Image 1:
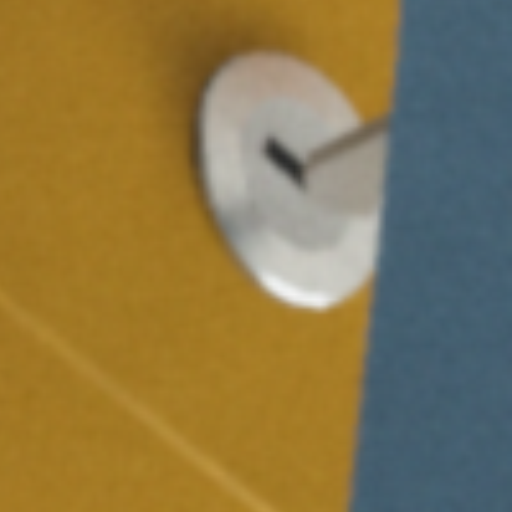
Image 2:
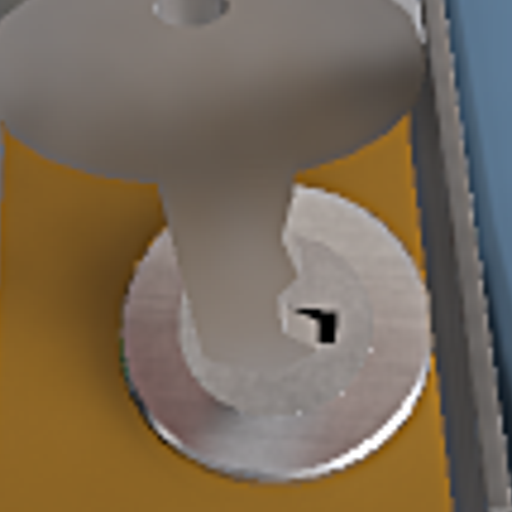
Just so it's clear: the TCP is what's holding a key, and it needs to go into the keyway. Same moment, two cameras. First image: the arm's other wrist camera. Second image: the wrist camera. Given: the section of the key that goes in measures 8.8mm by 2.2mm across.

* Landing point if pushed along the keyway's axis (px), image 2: x=268, y=379
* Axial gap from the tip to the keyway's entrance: 4.3 mm
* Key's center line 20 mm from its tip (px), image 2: x=241, y=232
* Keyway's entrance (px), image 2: x=275, y=323
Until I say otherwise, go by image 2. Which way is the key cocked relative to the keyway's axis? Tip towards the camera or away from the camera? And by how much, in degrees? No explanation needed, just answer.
1 degree towards
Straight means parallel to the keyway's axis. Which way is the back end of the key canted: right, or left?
It's canted left.
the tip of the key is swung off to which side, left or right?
right
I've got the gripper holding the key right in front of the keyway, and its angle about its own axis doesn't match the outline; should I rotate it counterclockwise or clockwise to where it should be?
Rotate it 8° clockwise.
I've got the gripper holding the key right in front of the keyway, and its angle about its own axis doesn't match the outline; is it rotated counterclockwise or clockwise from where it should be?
It's rotated 8° counterclockwise from where it should be.
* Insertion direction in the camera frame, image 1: [-0.72, 0.31, 0.62]
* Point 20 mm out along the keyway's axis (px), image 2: x=269, y=202
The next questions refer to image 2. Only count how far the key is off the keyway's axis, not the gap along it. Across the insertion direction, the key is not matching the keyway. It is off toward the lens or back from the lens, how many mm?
Toward the lens, 4.4 mm.
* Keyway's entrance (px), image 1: x=298, y=174
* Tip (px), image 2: x=267, y=356
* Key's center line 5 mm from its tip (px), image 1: x=358, y=178
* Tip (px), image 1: x=319, y=197
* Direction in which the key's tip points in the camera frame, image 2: [0.07, 0.57, 0.82]
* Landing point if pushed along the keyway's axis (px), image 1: x=285, y=210
